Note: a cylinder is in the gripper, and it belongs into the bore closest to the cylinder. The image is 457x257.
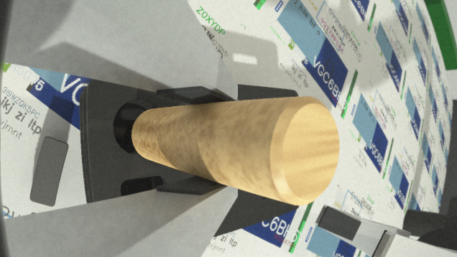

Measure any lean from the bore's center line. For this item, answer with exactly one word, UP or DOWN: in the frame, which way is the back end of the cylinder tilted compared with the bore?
DOWN
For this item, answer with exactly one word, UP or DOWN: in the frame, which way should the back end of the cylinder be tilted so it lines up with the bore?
UP
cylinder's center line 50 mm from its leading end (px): (197, 139)
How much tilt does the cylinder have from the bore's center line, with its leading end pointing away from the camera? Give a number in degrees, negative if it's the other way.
0
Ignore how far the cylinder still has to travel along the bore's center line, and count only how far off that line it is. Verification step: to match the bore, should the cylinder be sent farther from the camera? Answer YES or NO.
NO
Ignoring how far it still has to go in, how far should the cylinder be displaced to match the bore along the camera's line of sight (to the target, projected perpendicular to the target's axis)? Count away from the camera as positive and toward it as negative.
-7 mm
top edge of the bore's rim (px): (139, 98)
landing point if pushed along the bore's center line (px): (151, 134)
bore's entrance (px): (140, 127)
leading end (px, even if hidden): (154, 134)
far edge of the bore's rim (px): (165, 126)
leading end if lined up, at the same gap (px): (143, 126)
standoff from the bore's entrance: 6 mm
